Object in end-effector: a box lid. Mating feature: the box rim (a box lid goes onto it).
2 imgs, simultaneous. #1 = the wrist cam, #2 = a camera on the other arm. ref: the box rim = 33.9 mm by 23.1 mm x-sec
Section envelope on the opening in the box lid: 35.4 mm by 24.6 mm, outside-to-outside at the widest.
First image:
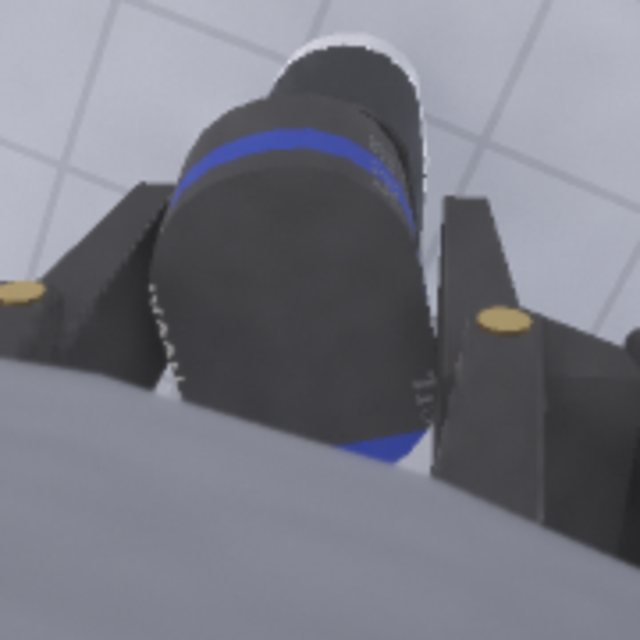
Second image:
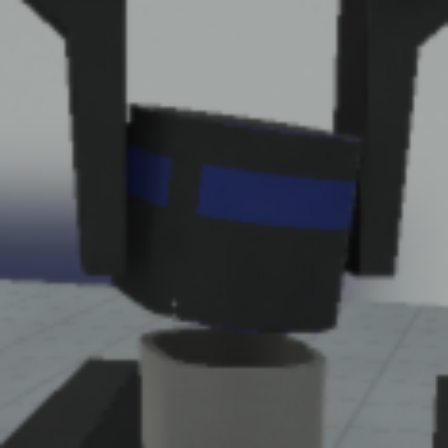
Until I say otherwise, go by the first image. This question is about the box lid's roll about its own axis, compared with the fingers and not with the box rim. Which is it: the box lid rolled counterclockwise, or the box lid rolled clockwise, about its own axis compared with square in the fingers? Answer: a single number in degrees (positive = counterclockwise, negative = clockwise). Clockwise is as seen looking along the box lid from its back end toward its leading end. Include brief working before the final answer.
Across its leading end, its midline runs from [195, 261] to [413, 219]
Square in the fingers, that would run from [192, 239] to [415, 242]
So it's rolled about 13° counterclockwise
Answer: 13
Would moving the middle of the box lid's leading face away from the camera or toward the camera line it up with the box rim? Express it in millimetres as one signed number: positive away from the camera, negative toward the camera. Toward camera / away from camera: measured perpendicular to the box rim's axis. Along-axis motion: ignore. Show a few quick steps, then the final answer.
The first image: leading end at [303, 240], box rim at [310, 277]
The second image: leading end at [221, 304], box rim at [230, 347]
Let g be the gap along the axis, d the offset away from the first image's camera, and s the offset to the right in the first image
s ≈ -2.3 mm
In the first image it looks -4.2 mm out along the axis: 0.43 g + 0.9 d + 0.02 s = -4.2
In the second image it looks 6.2 mm out along the axis: 0.98 g - 0.18 d - 0.02 s = 6.2
Solving: g = 5.0 mm, d = -7.0 mm
Answer: 7.0
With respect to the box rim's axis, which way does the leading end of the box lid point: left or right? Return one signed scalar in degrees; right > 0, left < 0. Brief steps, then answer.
Leading end at [303, 240]
20 mm back along its center line: [299, 313]
If it were straight, that would be at [281, 308]
The difference has a component of 18.5 px right
At about 8.96 px/mm, that's 18.5 / 8.96 = 2.1 mm
Its back end leans asin(2.1 / 20) = 6° that way, so its leading end points left
Answer: -6
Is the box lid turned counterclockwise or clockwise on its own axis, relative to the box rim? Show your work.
Across its leading end, its midline runs from [195, 261] to [413, 219]
Matched to the box rim, that would run from [193, 252] to [414, 228]
So it's rolled about 5° counterclockwise
Answer: counterclockwise
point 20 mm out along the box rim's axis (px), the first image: [291, 346]
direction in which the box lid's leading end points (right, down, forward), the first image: [0.01, -0.41, 0.91]
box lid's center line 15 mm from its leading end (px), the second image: [234, 200]
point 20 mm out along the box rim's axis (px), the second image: [233, 204]
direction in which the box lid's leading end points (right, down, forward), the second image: [-0.14, 0.96, 0.24]
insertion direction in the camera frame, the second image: [-0.03, 0.97, 0.24]
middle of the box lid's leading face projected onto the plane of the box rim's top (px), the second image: [220, 338]
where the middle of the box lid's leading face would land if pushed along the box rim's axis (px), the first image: [308, 226]
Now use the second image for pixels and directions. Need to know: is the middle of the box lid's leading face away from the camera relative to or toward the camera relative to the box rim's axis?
away
